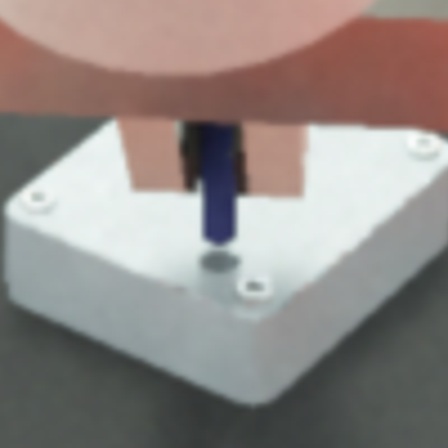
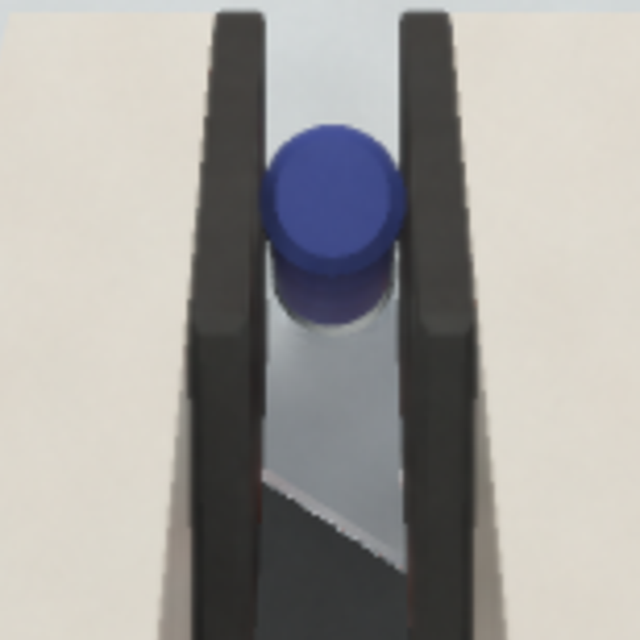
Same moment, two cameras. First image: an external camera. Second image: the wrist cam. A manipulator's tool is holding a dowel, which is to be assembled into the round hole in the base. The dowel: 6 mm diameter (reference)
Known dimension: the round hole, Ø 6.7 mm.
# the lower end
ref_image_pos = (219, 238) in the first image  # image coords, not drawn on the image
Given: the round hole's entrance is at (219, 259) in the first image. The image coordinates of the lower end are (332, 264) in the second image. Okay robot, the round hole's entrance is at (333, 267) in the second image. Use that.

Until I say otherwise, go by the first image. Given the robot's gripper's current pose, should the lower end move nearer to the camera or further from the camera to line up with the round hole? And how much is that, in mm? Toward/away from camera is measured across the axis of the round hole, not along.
further, 0.3 mm

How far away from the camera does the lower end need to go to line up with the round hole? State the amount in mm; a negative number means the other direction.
0.3

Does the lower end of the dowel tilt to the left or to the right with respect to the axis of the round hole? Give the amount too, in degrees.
0 deg

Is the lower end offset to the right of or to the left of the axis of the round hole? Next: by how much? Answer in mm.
left, 0.1 mm
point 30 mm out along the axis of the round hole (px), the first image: (221, 110)
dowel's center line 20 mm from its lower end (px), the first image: (220, 139)
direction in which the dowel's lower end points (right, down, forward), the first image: [0.06, 0.79, 0.61]
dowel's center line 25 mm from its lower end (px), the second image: (332, 206)
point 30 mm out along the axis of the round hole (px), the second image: (333, 200)
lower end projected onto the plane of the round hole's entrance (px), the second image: (332, 273)
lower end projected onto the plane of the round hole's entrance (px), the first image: (218, 260)
